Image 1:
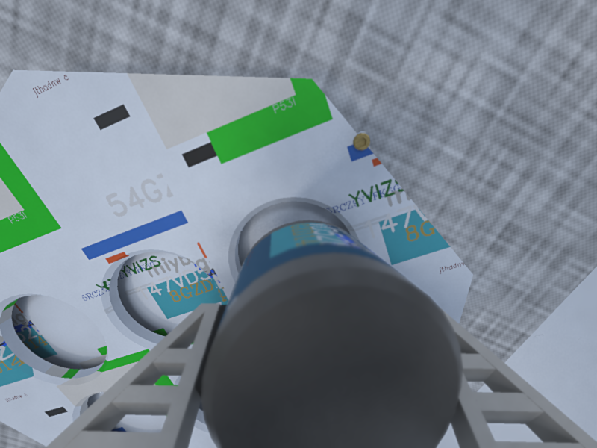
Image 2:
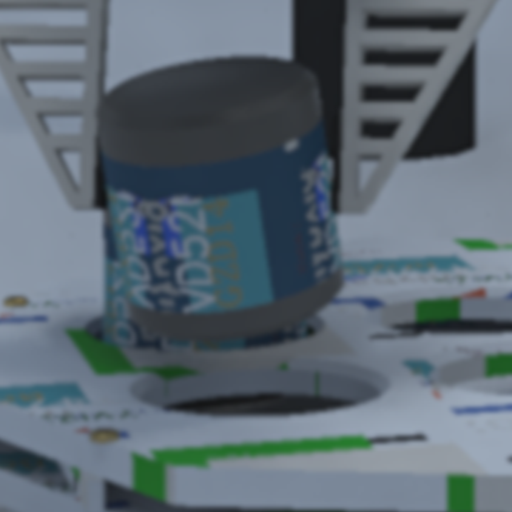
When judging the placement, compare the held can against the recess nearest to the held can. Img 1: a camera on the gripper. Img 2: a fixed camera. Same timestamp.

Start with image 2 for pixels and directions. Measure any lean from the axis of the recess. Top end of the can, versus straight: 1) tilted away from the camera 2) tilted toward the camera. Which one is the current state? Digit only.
2
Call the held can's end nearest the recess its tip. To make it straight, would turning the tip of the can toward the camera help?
Yes
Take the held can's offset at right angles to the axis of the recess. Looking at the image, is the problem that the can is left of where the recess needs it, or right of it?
It's left of it.
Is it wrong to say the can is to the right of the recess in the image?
Yes
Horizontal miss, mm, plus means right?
-4 mm
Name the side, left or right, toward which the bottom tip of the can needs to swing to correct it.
left
